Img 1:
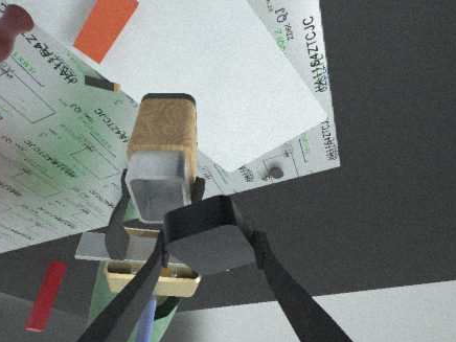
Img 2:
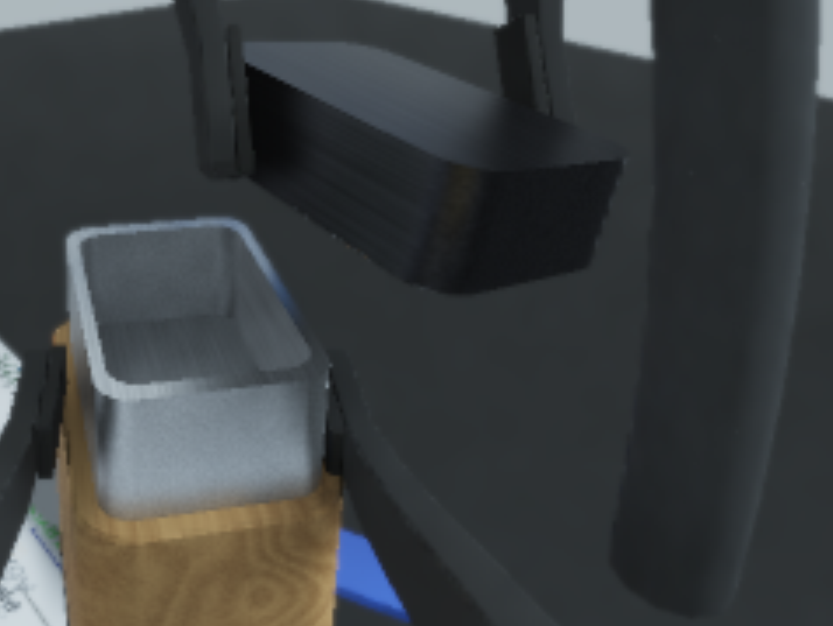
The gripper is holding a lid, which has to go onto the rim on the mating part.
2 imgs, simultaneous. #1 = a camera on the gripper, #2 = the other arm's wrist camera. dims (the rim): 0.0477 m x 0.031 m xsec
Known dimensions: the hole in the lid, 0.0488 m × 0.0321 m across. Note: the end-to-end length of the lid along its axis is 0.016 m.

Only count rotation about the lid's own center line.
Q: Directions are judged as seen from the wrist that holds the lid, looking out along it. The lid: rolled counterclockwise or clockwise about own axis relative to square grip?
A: counterclockwise
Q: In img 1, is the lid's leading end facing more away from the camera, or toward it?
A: away
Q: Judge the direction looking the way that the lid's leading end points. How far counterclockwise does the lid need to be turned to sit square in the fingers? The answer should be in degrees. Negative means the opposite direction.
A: -22
